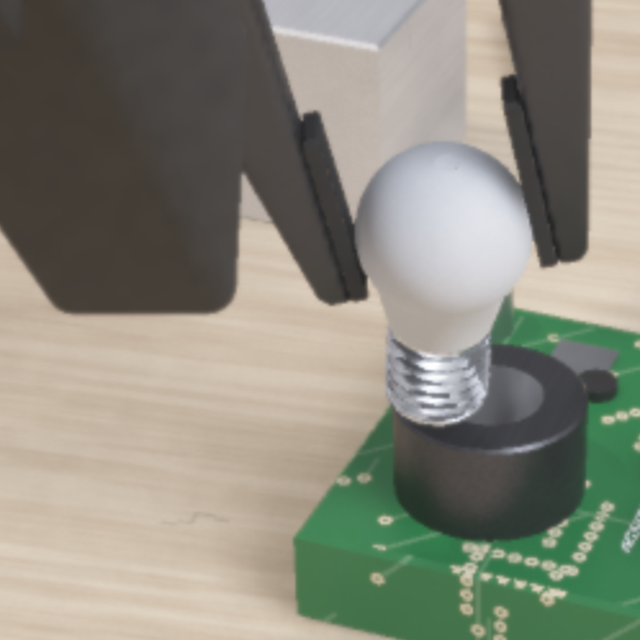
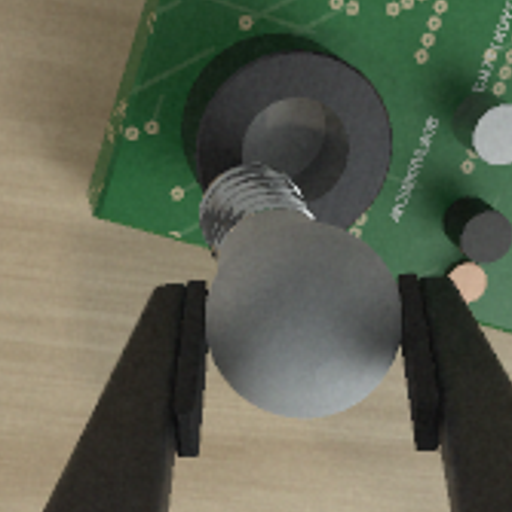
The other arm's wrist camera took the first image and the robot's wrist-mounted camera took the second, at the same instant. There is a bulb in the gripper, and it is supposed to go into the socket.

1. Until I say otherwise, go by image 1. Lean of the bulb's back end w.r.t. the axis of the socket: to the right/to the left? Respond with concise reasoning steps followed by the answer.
Leading end at (436, 391)
30 mm back along its center line: (446, 192)
If it were straight, that would be at (434, 161)
The difference has a component of 11.5 px to the right
At about 9.31 px/mm, that's 11.5 / 9.31 = 1.2 mm
Its back end leans asin(1.2 / 30) = 2° that way, so its leading end points to the left
=> right

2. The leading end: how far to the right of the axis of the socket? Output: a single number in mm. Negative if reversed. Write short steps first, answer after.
Leading end at (436, 391), socket at (490, 394)
Gap along the axis ≈ 4.0 mm
Pushed straight in, it lands at (436, 419)
Its miss has a component of 54.1 px to the left
Scale that way ≈ 8.53 px/mm
Offset = 54.1 / 8.53 = 6.3 mm
=> -6.3

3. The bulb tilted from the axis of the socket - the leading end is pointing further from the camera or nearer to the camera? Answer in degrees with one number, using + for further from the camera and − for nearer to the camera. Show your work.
If it were straight, the bulb would be seen about 56° from end-on
It's seen about 45° from end-on
Its back end leans 56 - 45 = 11° nearer to the camera, so its leading end points further from the camera
=> 11

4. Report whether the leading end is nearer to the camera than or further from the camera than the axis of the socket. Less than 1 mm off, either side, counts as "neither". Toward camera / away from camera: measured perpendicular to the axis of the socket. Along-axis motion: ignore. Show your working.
Image 1: leading end at (436, 391), socket at (490, 394)
Image 2: leading end at (248, 208), socket at (295, 152)
Let g be the gap along the axis, d the offset away from image 1's camera, and s the offset to the right in image 1
s ≈ -6.3 mm
In image 1 it looks 0.3 mm out along the axis: 0.83 g + 0.56 d + 0.01 s = 0.3
In image 2 it looks 1.1 mm out along the axis: 0.31 g - 0.72 d + 0.62 s = 1.1
Solving: g = 4.0 mm, d = -5.2 mm
=> nearer
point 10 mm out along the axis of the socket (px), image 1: (491, 323)
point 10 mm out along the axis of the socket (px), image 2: (315, 173)
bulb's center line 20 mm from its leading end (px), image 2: (291, 297)
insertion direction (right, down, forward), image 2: [-0.16, -0.39, 0.91]
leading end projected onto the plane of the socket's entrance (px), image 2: (242, 199)

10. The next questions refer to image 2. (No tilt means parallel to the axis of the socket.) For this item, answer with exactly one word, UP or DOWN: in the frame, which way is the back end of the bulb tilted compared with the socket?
DOWN

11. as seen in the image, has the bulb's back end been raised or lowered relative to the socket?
it's been lowered.
